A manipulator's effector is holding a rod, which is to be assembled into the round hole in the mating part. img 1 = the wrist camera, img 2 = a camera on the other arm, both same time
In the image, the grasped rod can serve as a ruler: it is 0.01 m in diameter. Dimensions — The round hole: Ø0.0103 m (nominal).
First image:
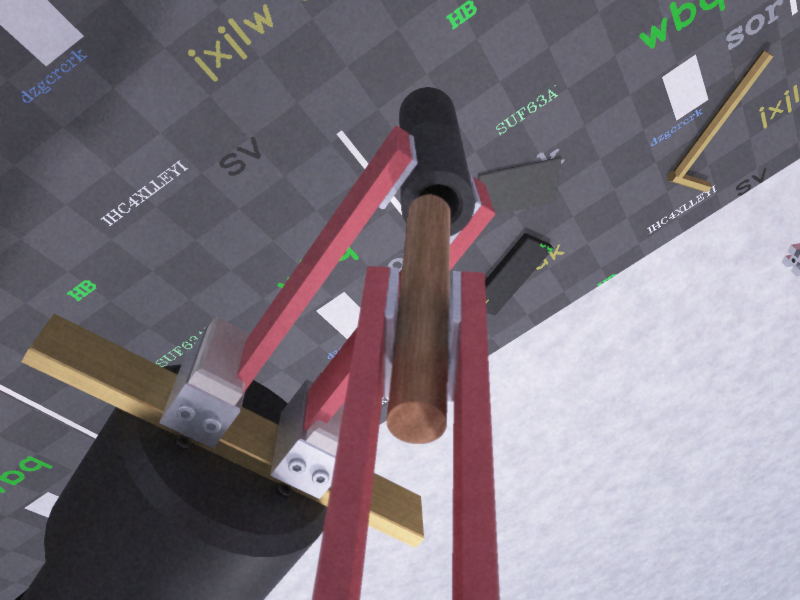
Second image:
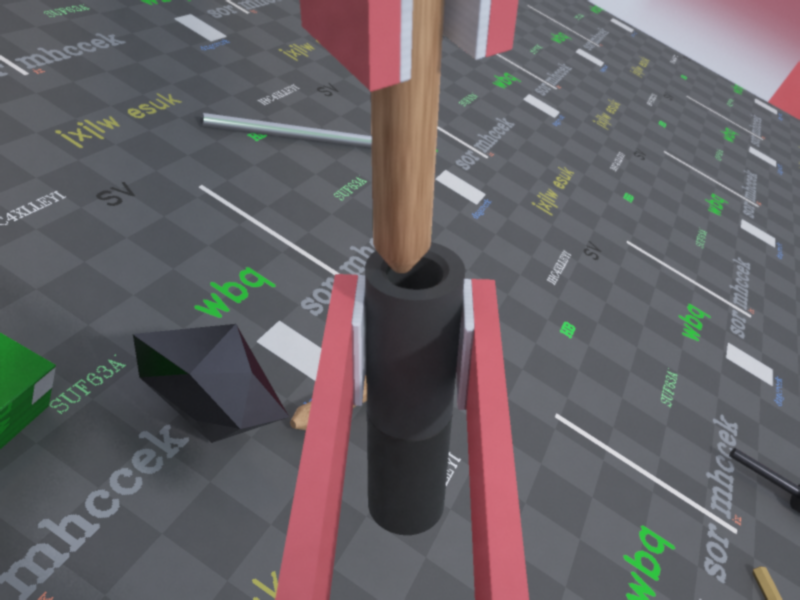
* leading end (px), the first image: (429, 200)
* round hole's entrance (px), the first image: (437, 205)
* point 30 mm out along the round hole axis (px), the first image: (445, 266)
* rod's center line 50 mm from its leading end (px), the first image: (421, 334)
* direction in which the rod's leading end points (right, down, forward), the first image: [0.07, -0.60, 0.80]
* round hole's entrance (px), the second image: (415, 268)
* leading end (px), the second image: (401, 266)
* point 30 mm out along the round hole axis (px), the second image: (421, 111)
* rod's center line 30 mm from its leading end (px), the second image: (404, 120)
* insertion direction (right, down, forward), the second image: [-0.01, 0.78, 0.63]
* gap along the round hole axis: 0.03 cm
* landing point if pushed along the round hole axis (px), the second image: (401, 267)
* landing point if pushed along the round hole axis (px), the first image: (429, 200)

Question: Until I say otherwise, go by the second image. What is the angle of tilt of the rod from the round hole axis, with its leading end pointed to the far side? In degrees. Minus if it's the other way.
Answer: 7

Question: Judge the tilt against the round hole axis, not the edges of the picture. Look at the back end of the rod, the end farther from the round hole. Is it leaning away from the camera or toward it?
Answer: Toward it

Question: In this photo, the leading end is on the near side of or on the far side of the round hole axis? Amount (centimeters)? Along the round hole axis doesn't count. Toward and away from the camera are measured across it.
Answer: far side, 0.01 cm

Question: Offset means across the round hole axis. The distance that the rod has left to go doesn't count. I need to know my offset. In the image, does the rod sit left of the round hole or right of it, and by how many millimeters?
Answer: Left of it, 2.4 mm

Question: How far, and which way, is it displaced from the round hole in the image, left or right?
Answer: 2.4 mm left
